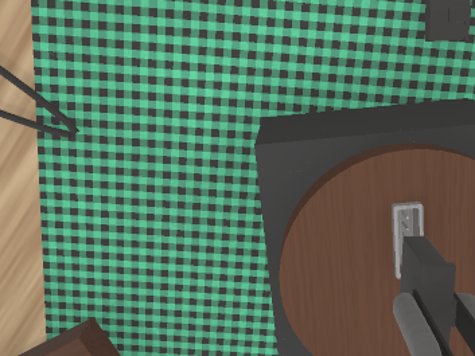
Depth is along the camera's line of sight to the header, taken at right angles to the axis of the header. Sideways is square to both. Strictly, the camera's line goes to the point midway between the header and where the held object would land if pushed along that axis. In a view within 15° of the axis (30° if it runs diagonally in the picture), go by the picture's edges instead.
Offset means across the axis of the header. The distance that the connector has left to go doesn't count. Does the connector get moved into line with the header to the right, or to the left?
right

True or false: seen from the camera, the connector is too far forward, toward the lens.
True

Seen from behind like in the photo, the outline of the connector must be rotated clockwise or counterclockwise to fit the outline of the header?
counterclockwise

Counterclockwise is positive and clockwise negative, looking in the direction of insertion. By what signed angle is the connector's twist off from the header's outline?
-5°
